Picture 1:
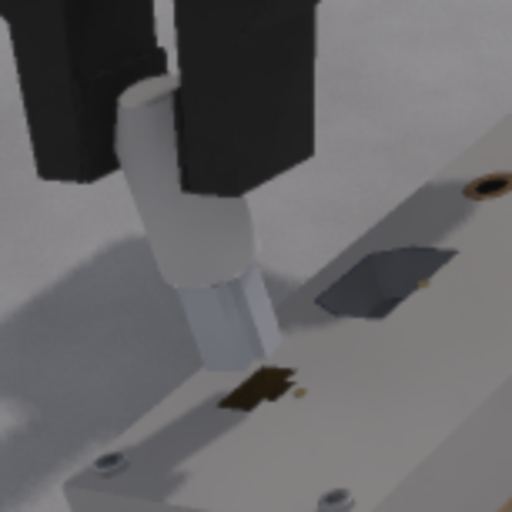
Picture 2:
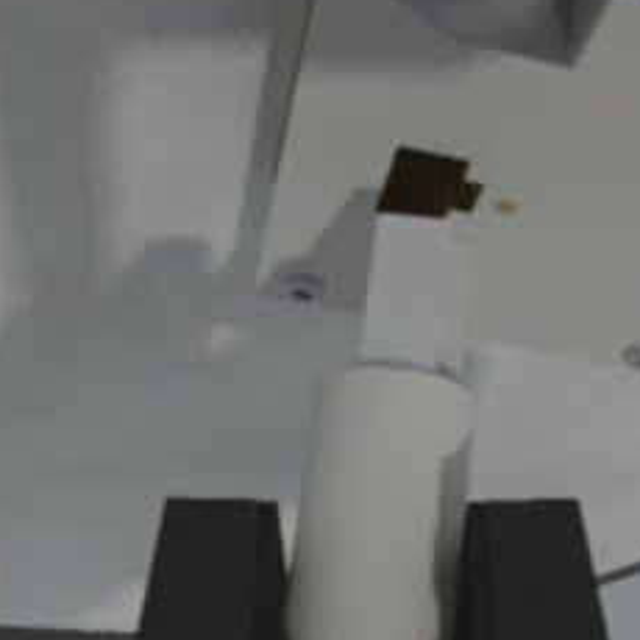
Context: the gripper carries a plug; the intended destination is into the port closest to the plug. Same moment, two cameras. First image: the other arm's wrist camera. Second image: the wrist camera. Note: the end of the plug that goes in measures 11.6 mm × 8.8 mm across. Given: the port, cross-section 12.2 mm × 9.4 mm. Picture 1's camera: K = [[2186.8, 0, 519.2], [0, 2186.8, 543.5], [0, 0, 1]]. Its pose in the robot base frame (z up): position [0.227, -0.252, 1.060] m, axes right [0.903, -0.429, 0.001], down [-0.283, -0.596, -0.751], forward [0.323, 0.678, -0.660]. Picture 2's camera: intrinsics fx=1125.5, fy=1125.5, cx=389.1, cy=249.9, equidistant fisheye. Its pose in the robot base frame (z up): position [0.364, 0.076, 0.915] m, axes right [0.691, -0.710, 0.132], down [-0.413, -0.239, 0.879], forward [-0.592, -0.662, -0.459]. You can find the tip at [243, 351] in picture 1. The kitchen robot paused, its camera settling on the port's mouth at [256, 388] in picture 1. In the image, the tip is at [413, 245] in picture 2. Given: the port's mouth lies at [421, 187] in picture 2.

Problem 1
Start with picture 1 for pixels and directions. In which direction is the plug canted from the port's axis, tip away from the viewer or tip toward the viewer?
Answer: away
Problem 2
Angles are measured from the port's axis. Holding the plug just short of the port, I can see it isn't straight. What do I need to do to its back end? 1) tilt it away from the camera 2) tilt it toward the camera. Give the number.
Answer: 1
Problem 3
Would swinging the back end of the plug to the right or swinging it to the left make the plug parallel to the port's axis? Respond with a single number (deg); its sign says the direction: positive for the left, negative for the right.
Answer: -1
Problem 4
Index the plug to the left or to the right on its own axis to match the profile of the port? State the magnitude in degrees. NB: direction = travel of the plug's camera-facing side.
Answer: left, 10 degrees
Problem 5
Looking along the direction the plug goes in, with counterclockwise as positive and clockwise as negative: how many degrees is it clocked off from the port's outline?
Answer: 10°
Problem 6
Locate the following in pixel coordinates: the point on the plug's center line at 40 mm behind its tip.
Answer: [158, 109]
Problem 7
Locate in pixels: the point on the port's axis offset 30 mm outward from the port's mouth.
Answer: [197, 209]
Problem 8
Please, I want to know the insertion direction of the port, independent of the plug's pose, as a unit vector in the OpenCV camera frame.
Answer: [0.22, 0.82, 0.54]
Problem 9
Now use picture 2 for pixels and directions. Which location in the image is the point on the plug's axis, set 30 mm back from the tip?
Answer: [376, 557]
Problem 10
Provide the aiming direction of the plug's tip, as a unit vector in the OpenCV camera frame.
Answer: [0.11, -0.88, 0.46]
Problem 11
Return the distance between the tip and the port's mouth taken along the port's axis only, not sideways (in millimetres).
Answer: 7 mm
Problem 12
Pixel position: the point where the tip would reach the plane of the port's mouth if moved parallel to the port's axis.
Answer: [421, 187]
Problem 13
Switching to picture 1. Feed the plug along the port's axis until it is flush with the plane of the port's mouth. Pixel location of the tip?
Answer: [256, 388]
